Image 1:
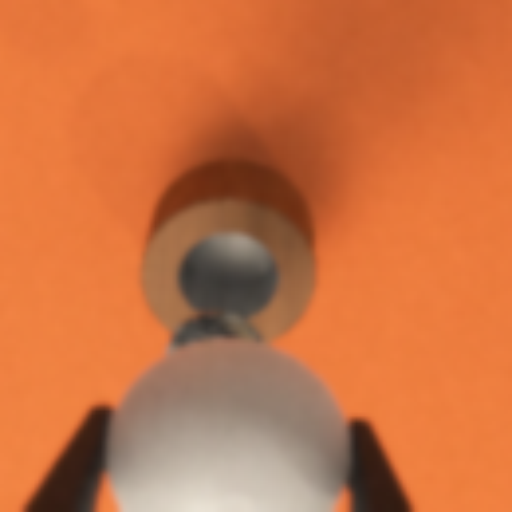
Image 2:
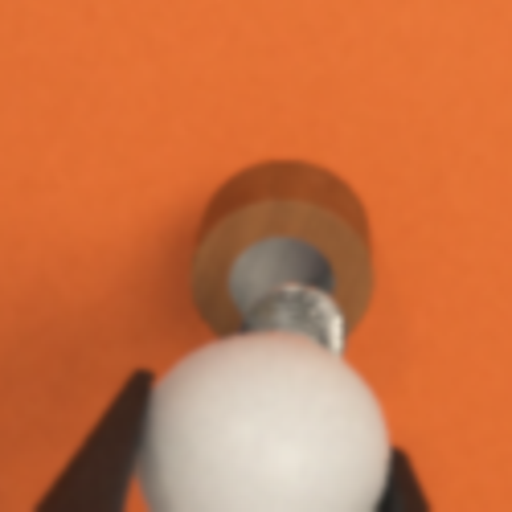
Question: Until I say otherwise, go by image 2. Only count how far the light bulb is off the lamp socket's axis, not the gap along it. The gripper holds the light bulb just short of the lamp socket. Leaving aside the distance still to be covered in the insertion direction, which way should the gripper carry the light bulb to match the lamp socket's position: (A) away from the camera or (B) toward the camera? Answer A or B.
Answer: A
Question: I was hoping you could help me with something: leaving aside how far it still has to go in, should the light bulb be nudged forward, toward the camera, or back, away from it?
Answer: back
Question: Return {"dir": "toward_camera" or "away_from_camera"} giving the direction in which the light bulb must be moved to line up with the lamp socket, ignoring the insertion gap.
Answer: {"dir": "away_from_camera"}
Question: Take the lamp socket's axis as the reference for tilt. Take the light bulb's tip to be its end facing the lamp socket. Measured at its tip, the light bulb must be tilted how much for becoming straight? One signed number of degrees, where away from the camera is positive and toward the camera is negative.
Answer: +2.5°
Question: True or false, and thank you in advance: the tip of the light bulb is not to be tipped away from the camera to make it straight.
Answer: False
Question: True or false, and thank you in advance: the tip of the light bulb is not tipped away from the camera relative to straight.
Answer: True
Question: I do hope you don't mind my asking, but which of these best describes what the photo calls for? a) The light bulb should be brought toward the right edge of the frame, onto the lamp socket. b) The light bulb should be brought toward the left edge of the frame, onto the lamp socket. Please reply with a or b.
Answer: b
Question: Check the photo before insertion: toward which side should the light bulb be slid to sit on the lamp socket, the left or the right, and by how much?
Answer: The left, 2 mm
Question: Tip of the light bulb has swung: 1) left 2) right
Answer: 2
